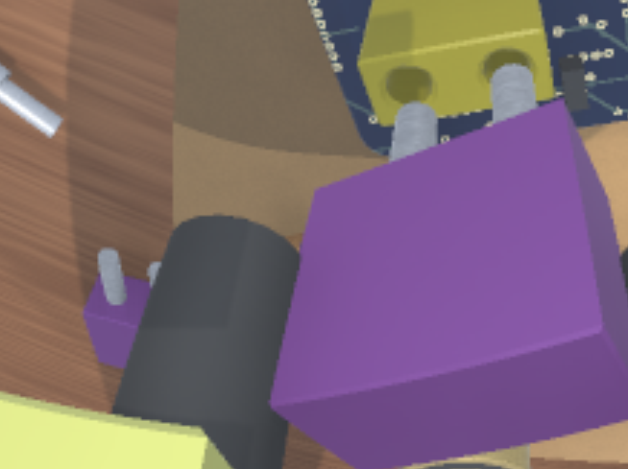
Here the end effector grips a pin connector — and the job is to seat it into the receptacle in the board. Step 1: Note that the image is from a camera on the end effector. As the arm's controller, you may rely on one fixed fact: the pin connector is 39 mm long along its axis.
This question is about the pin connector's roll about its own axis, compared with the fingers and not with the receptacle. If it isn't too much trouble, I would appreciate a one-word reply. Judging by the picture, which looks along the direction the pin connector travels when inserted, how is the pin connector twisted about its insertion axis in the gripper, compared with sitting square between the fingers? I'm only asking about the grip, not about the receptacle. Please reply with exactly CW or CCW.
CCW
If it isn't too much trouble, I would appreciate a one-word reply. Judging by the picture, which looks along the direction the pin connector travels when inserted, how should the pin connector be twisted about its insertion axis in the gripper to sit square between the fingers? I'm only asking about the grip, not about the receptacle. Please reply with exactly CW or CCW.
CW
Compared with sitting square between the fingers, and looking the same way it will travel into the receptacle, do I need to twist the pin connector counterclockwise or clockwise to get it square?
clockwise
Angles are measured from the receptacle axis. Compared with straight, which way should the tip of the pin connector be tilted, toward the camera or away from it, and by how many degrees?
Toward the camera, 2°
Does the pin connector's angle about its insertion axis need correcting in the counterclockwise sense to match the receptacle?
No.
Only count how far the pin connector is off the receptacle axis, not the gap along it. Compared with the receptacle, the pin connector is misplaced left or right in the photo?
Right
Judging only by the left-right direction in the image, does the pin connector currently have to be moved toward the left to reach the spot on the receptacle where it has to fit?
Yes
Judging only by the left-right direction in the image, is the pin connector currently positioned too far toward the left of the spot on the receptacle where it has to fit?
No
